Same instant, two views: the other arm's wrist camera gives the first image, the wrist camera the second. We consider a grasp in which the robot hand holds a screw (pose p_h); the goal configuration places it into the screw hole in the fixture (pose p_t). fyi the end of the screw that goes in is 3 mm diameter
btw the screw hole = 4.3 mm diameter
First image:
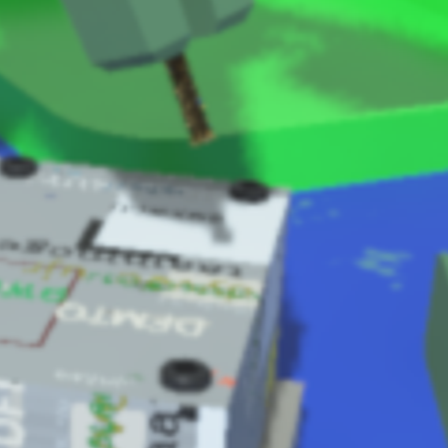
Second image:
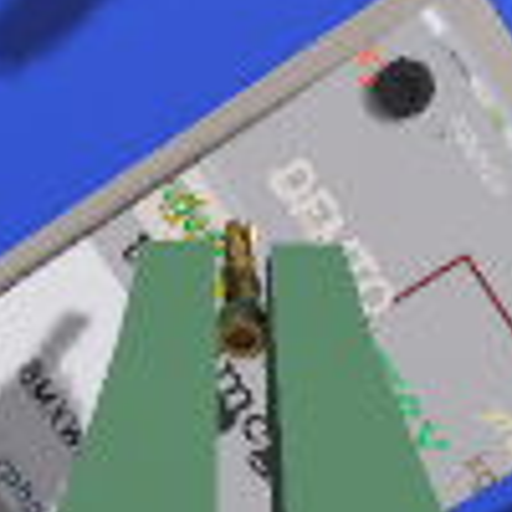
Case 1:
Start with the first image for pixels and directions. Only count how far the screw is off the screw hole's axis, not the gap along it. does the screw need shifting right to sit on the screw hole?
no
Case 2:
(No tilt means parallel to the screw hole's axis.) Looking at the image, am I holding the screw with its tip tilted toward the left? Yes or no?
No
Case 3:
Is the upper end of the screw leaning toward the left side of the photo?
Yes
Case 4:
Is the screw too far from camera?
No
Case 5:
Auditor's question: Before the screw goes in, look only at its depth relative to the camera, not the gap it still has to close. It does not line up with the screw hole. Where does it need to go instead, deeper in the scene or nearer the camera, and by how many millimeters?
Deeper in the scene, 9.6 mm
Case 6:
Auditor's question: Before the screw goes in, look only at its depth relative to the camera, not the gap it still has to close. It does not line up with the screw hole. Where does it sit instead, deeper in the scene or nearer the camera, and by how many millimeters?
Nearer the camera, 9.6 mm
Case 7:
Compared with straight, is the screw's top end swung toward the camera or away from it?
The top end is swung away from the camera.
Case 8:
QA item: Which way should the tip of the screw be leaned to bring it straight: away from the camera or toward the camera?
The tip should be leaned 8° away from the camera.
